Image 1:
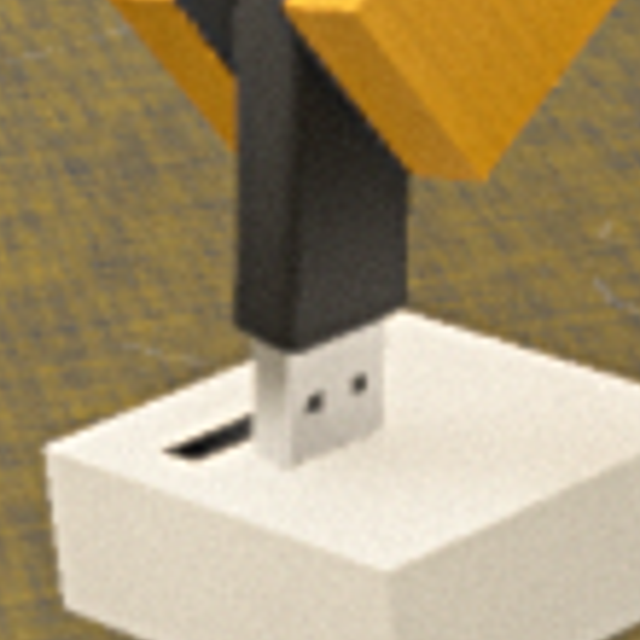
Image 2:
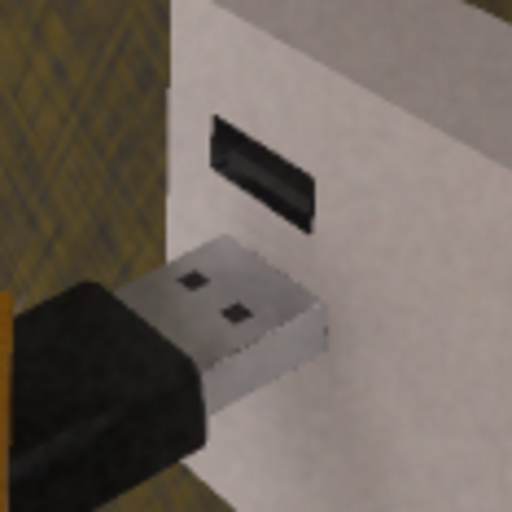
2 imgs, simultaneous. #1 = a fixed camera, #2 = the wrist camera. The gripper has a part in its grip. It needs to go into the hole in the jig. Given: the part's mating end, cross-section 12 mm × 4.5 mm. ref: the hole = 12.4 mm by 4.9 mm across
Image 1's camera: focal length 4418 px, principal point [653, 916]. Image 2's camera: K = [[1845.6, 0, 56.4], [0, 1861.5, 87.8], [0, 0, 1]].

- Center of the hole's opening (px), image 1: [229, 435]
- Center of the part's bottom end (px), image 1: [318, 441]
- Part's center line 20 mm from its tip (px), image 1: [322, 235]
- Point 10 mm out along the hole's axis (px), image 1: [218, 330]
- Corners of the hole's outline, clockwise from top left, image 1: [158, 451], [261, 407], [299, 420], [195, 464]
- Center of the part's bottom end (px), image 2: [277, 288]
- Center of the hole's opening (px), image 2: [261, 173]
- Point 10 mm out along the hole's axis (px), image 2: [152, 210]
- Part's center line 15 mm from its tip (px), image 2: [115, 376]
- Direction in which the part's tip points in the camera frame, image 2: [0.83, -0.38, 0.41]
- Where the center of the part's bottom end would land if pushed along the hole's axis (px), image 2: [282, 286]
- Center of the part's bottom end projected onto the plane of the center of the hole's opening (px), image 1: [318, 446]

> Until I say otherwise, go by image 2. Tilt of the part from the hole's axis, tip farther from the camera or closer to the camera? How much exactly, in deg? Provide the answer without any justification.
5 deg closer

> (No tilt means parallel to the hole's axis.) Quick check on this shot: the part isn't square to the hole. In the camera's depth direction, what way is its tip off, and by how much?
Toward the camera, 5°

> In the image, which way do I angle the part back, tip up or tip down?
Tip down

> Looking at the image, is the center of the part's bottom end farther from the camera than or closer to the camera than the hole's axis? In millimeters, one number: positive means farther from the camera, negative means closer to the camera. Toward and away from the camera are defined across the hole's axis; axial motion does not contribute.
+2.7

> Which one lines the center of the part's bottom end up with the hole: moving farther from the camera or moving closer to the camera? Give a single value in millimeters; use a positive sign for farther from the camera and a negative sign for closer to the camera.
-2.7

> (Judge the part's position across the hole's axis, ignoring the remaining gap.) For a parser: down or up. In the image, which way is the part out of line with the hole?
down

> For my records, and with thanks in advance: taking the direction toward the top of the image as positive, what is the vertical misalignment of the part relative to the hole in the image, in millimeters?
-8.5 mm

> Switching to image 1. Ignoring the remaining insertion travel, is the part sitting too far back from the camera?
No.

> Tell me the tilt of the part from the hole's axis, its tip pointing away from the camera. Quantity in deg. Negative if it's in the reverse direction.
+6
